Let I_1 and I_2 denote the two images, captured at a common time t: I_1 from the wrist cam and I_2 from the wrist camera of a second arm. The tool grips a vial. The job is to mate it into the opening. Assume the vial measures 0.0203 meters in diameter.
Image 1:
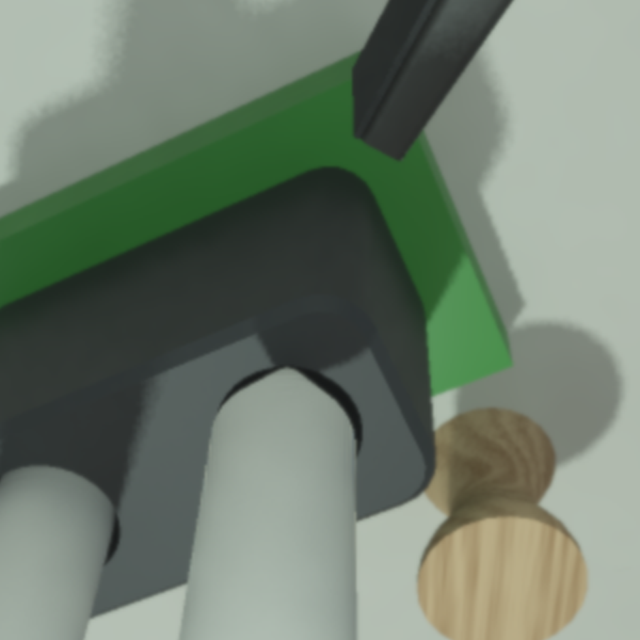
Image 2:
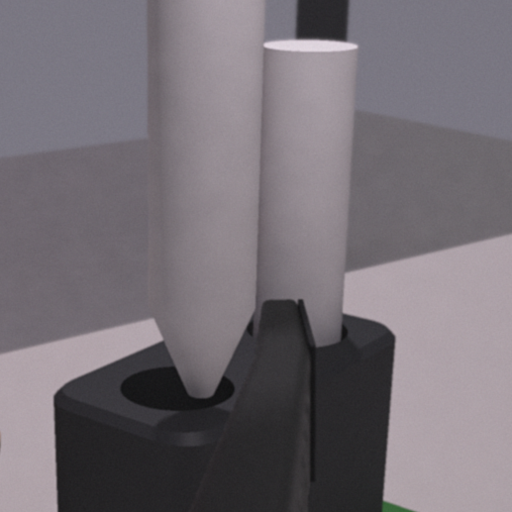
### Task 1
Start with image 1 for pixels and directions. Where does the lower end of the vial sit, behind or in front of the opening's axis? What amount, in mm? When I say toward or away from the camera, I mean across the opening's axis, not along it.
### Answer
In front, 10.3 mm
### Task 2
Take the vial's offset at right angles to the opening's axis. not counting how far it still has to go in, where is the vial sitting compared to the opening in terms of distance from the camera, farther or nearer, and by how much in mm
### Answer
nearer, 10.3 mm
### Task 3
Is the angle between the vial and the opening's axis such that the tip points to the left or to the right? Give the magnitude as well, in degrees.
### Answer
Left, 1 degree
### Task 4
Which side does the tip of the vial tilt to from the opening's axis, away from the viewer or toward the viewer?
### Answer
Away
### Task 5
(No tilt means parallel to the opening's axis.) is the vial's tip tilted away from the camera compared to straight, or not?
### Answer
yes
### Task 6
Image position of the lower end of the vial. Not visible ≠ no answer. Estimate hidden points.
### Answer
(287, 383)
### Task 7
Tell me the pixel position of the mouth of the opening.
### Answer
(289, 432)
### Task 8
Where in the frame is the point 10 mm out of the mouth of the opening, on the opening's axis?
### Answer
(286, 466)
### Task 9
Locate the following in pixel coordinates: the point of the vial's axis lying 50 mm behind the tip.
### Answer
(273, 577)
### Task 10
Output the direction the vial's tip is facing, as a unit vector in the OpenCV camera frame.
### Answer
[-0.02, -0.62, 0.79]
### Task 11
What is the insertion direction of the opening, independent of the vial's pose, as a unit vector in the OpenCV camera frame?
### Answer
[-0.01, -0.64, 0.77]
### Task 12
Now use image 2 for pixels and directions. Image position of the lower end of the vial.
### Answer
(200, 392)
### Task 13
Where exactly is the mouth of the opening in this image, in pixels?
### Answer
(177, 387)
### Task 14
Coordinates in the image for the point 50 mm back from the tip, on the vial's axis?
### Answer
(204, 139)
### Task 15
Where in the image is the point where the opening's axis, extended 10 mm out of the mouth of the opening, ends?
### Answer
(177, 341)
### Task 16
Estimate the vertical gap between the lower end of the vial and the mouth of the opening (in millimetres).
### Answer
2.8 mm
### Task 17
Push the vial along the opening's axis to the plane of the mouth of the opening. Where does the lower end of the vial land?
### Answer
(200, 406)
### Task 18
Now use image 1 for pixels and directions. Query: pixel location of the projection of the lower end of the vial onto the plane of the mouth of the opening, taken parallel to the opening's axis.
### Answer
(288, 374)
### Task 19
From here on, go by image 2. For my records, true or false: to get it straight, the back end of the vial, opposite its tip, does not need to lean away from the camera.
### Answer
False
